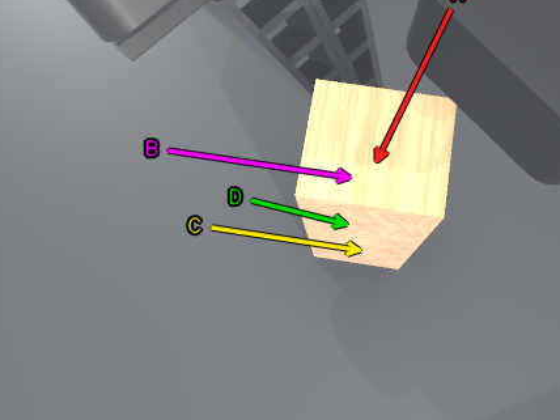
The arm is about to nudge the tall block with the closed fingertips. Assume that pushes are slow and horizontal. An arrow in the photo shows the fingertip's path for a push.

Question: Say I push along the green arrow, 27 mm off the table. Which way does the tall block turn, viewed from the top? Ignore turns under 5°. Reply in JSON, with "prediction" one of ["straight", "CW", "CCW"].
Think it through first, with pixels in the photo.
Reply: The push goes from (252, 200) to (345, 223).
In the photo, it goes mostly right.
The center of mass is at (367, 197). Projected to the push's height, it's at (364, 213).
The push's line passes below the center of mass.
Pushing right, below the center of mass, turns it counterclockwise.
Answer: {"prediction": "CCW"}
